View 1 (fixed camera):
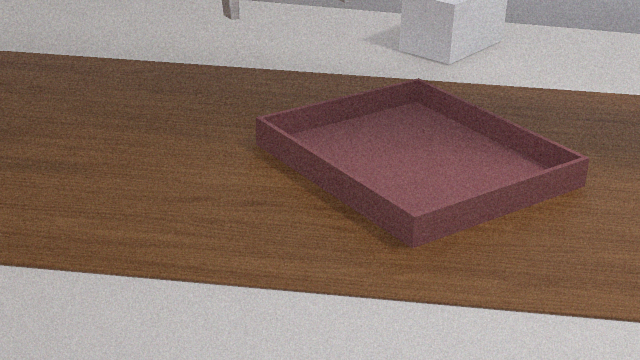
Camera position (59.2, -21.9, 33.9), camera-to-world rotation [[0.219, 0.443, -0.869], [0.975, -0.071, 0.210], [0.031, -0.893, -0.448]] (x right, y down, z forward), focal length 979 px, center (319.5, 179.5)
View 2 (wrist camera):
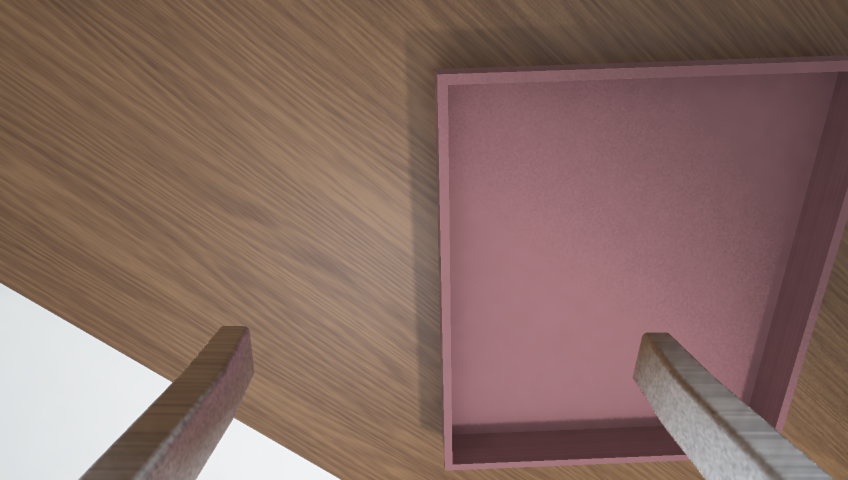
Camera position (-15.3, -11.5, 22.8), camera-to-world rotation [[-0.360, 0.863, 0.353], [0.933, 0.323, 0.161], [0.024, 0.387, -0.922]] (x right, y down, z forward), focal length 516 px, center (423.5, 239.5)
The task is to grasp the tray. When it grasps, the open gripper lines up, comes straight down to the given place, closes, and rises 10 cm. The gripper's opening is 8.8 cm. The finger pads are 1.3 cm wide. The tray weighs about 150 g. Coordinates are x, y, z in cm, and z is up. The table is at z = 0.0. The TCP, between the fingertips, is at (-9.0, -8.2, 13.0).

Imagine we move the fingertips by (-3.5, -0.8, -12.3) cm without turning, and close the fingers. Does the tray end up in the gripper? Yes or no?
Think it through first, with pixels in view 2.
Open fingertips: (336, 106) and (544, 113)
Their height above the table: 0.7 cm
Way in: clear.
The fingers overlap it by 1.7 cm from their tips.
Width at the pads: 0.4 cm
Once gripped, the pads press on it head-on.
Weight: about 150 g
Center of mass: (619, 279), 12.1 cm horizontally from the middle of where it's gripped
The pads can hold that.
Answer: Yes

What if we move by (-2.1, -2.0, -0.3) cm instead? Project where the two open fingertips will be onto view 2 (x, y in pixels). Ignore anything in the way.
(187, 235) and (601, 244)

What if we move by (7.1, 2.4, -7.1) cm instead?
(316, 404) and (530, 406)

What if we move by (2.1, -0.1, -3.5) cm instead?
(266, 336) and (555, 341)

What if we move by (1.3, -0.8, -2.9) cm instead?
(241, 317) and (549, 322)

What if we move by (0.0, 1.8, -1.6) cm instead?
(338, 335) and (671, 340)

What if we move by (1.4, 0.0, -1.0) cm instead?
(249, 373) and (593, 377)

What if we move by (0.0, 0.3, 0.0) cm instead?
(265, 355) and (648, 360)

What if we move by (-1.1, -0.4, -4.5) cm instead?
(289, 229) and (582, 235)
